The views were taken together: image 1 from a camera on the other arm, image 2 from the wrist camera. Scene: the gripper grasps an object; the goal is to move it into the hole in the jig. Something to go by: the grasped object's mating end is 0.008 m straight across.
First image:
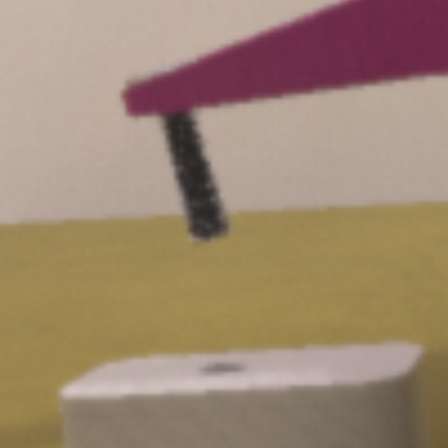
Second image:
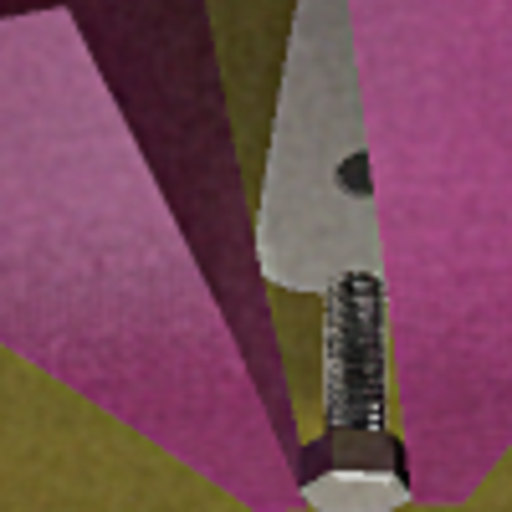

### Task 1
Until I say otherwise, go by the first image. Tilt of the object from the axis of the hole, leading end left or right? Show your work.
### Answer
Leading end at [211, 237]
30 mm back along its center line: [166, 78]
If it were straight, that would be at [195, 73]
The difference has a component of 29.9 px left
At about 5.6 px/mm, that's 29.9 / 5.6 = 5.3 mm
Its tail end leans asin(5.3 / 30) = 10° that way, so its leading end points right
Answer: Right

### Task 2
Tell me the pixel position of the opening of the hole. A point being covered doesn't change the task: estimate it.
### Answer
[224, 367]

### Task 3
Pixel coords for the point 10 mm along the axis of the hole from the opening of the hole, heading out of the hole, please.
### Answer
[219, 314]

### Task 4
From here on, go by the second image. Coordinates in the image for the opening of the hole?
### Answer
[368, 175]

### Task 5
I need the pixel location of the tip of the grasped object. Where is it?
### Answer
[356, 286]

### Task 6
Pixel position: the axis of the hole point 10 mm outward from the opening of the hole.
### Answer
[363, 219]

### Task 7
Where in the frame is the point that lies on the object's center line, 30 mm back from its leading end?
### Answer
[355, 483]

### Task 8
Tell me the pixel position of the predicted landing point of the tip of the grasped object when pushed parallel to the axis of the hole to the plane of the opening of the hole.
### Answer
[368, 175]

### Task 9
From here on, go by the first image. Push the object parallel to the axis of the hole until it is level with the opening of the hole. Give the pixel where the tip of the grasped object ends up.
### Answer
[224, 367]

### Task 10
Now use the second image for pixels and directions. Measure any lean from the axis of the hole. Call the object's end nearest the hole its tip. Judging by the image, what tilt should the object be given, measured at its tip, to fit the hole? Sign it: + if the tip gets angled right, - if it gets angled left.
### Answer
4°

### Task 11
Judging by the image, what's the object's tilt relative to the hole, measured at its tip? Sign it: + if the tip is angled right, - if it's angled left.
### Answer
-4°

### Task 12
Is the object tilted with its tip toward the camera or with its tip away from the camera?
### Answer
It's tilted 10° with its tip toward the camera.

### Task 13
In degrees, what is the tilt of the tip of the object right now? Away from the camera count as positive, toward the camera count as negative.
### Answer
-10°
